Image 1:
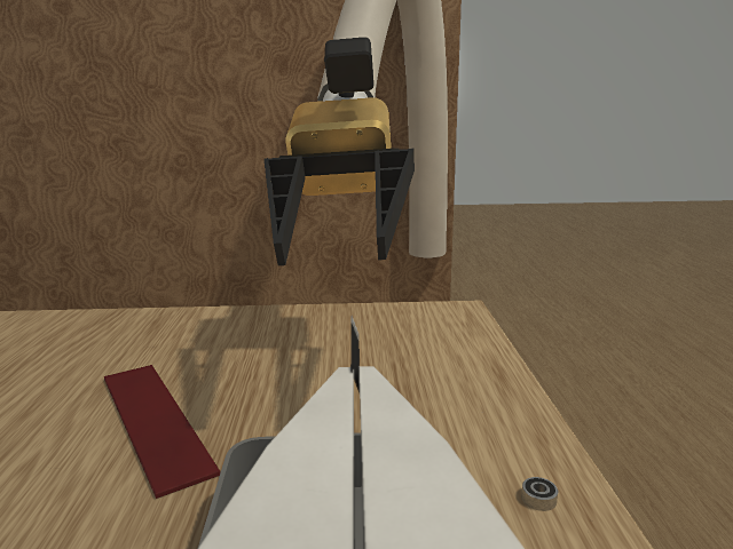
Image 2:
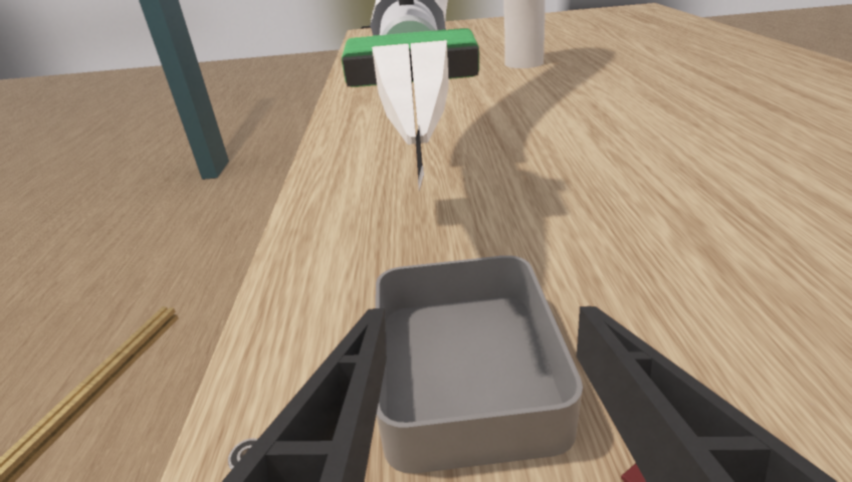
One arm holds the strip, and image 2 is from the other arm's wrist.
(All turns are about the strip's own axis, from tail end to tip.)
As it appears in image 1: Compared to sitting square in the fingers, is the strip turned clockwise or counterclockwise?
Counterclockwise
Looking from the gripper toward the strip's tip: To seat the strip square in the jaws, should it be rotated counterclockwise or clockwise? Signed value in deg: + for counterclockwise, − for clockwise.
-18.7
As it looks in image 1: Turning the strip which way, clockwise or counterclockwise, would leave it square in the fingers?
Clockwise
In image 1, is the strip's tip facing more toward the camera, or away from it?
Away
